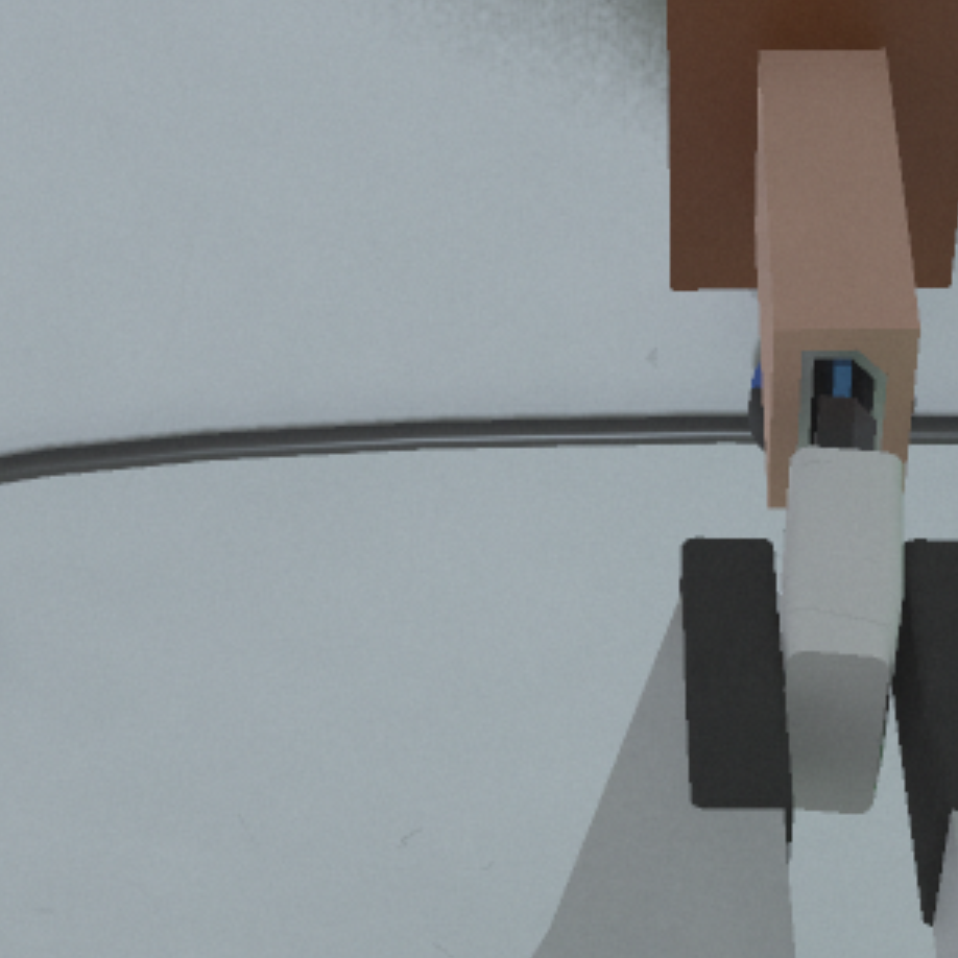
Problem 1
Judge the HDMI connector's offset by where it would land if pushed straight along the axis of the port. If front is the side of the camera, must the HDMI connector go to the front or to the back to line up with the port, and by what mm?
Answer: To the front, 0.9 mm.
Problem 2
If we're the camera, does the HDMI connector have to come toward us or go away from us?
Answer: toward us
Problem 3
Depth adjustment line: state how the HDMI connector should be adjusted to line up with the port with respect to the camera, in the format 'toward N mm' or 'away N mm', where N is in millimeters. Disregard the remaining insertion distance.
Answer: toward 0.9 mm
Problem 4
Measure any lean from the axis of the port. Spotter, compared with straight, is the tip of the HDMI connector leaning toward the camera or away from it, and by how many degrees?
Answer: Away from the camera, 7.0°
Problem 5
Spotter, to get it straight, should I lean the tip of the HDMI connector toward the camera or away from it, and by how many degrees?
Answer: Toward the camera, 7.0°
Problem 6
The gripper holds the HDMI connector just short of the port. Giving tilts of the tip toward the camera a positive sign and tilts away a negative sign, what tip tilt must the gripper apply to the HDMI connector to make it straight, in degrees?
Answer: +7.0°
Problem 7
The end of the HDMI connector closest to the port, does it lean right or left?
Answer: It leans right.
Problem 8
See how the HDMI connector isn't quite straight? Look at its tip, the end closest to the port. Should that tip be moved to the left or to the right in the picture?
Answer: Left
